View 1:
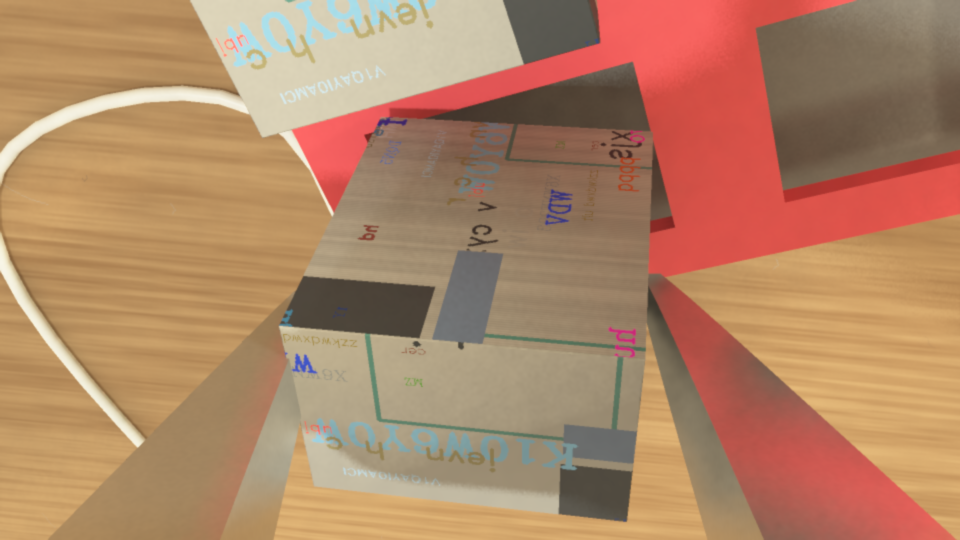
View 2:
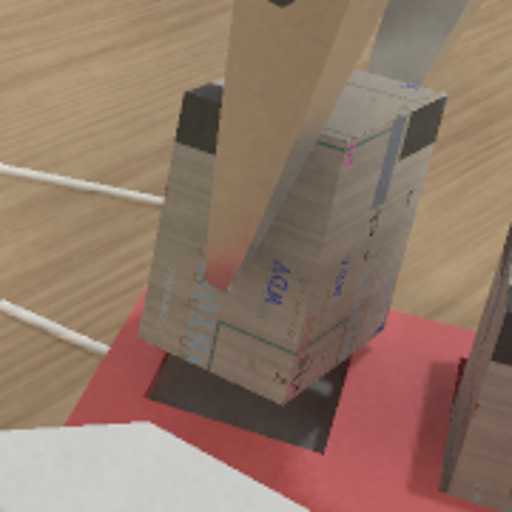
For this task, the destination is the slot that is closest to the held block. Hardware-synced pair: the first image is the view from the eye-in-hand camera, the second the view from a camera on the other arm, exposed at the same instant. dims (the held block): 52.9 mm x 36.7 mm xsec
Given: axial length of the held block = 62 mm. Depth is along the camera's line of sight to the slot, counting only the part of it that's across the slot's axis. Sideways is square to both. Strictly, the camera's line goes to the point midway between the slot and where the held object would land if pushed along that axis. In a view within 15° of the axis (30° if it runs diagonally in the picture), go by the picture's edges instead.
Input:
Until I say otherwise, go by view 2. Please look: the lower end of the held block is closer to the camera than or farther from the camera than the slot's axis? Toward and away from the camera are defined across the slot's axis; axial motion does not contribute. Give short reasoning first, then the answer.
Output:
View 2: leading end at [262, 335], slot at [255, 362]
View 1: leading end at [514, 202], slot at [522, 182]
Let g be the gap along the axis, d the offset away from view 2's camera, and s the offset to the right in view 2
s ≈ 0.0 mm
In view 2 it looks 6.7 mm out along the axis: 0.84 g + 0.55 d = 6.7
In view 1 it looks -1.4 mm across the axis (right is positive): -0.91 d - 0.42 s = -1.4
Solving: g = 7.0 mm, d = 1.5 mm
So: Farther
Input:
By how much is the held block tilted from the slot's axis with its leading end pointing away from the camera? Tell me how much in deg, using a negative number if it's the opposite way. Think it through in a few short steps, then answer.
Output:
If it were straight, the held block would be seen about 58° from end-on
It's seen about 64° from end-on
Its tail end leans 64 - 58 = 6° farther from the camera, so its leading end points closer to the camera
So: -6
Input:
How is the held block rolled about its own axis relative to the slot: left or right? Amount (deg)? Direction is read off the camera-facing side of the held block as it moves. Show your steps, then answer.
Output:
Across its leading end, its midline runs from [194, 306] to [335, 366]
Matched to the slot, that would run from [185, 313] to [342, 358]
So it's rolled about 17° left
So: 17° left
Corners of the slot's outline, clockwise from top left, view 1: [363, 134], [633, 61], [675, 227], [431, 282]
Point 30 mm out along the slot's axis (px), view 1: [517, 267]
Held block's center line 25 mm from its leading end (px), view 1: [497, 278]
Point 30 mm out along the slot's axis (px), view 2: [279, 256]
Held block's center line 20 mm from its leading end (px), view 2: [279, 261]
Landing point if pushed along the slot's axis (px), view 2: [256, 358]
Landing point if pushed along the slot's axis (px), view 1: [516, 184]
